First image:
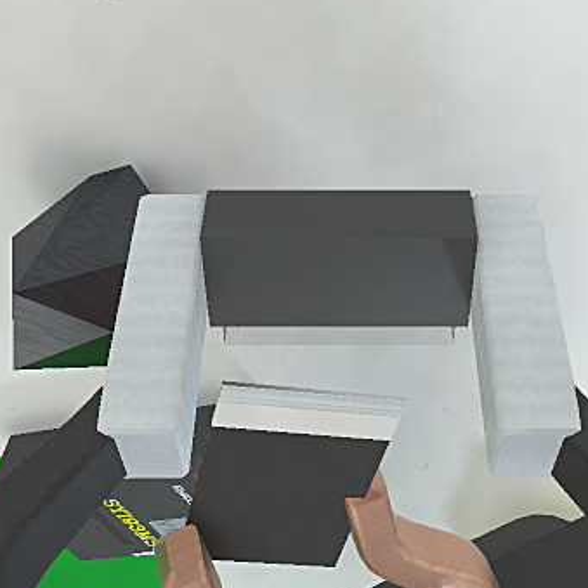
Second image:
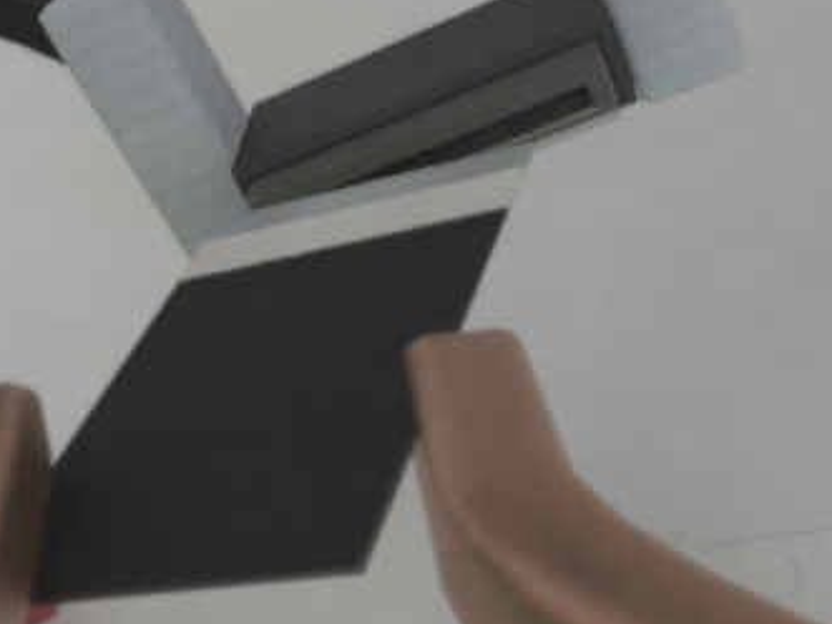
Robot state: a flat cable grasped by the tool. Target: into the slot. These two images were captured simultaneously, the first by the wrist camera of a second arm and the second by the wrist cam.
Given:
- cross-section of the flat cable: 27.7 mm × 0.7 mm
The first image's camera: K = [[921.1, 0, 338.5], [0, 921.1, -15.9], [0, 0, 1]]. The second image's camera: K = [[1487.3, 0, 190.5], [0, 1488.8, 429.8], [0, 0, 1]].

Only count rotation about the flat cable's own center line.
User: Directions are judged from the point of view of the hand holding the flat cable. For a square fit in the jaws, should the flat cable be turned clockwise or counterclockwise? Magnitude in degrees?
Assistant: Clockwise, 18 deg

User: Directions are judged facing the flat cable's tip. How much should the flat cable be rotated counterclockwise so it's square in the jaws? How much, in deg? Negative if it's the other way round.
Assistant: 18
